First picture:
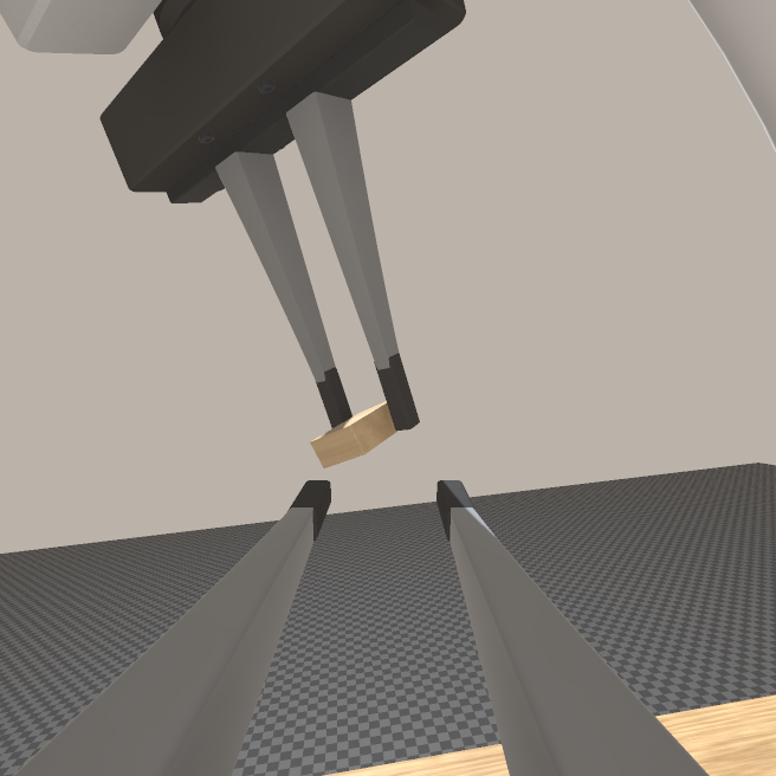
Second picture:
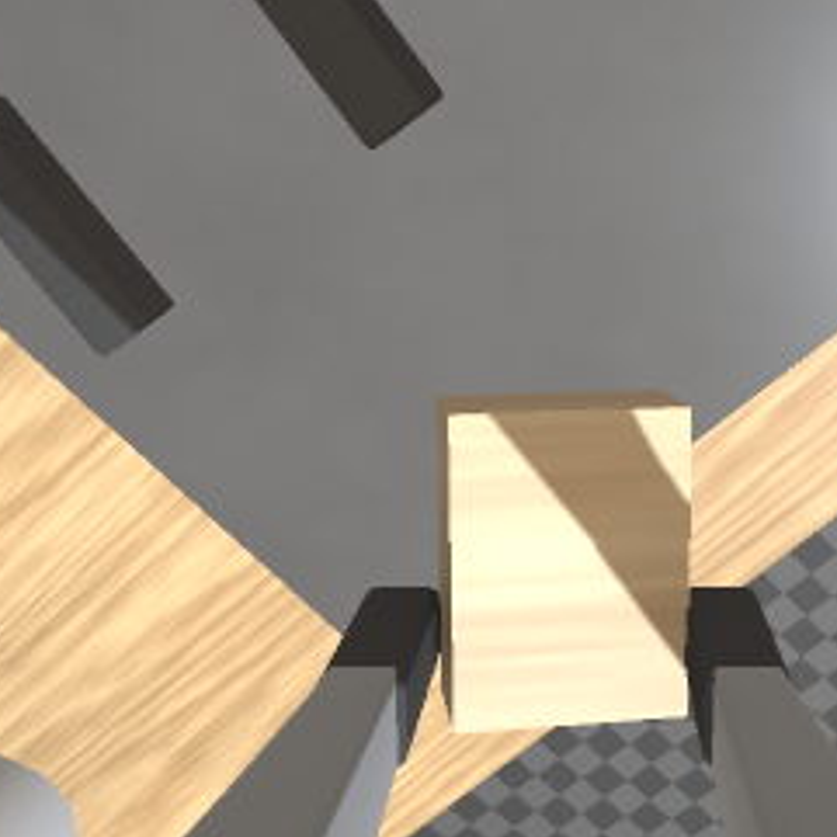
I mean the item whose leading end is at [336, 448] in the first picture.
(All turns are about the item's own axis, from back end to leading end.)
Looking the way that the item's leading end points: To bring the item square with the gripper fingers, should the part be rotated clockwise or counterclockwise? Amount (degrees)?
counterclockwise, 12 deg

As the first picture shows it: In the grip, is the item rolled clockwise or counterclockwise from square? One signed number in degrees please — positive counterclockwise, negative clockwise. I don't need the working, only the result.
12

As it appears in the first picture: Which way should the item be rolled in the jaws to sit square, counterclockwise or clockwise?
clockwise
